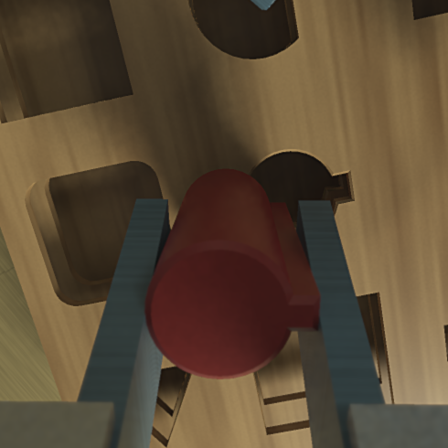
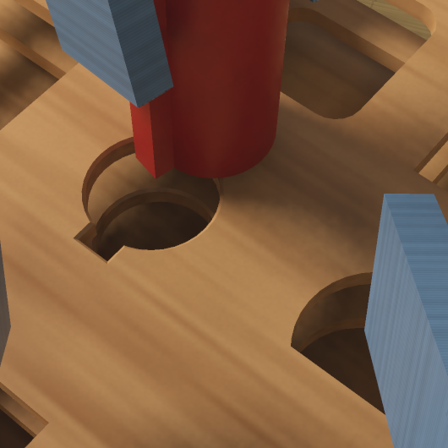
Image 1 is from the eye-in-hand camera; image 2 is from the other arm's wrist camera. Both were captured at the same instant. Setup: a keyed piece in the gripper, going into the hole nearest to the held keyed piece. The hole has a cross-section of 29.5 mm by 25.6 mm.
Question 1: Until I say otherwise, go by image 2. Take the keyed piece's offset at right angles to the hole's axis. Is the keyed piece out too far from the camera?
Yes
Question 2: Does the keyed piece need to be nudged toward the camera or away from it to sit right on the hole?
Toward it
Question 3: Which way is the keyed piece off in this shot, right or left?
It's off to the right.
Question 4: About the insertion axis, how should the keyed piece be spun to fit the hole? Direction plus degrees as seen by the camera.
CCW 12°
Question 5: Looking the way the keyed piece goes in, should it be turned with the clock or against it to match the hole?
Against it
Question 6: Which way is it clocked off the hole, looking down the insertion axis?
Clockwise
